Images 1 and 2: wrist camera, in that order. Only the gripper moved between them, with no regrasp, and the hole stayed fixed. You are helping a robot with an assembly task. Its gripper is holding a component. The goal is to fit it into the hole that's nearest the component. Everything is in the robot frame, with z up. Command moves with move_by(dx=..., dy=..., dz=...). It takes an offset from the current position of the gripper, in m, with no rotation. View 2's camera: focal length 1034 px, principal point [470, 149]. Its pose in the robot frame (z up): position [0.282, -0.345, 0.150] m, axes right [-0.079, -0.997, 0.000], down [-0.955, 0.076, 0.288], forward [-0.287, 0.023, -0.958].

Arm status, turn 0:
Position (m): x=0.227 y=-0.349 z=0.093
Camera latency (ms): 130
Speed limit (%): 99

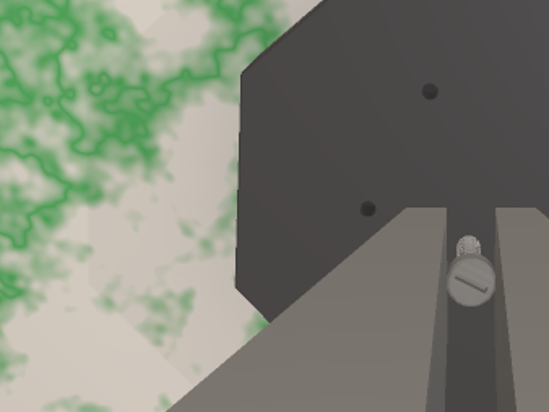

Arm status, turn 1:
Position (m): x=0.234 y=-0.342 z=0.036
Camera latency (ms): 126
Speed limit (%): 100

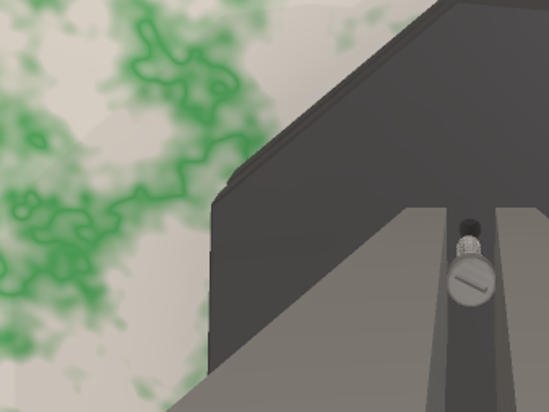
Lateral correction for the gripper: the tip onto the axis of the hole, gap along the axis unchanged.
move_by(dx=-0.001, dy=0.000, dz=0.000)
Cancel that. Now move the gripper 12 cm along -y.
move_by(dx=0.000, dy=-0.120, dz=0.000)
